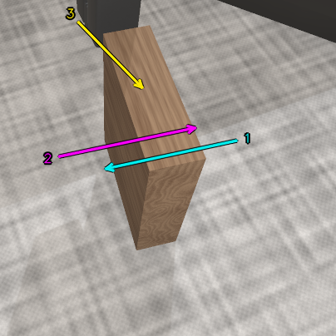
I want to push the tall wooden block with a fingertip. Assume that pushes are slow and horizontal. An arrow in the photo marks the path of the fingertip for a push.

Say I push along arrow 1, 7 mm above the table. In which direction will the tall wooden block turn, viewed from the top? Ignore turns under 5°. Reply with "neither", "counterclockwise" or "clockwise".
counterclockwise

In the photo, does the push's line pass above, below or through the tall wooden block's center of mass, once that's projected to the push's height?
Above it

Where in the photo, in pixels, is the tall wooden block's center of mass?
[142, 146]
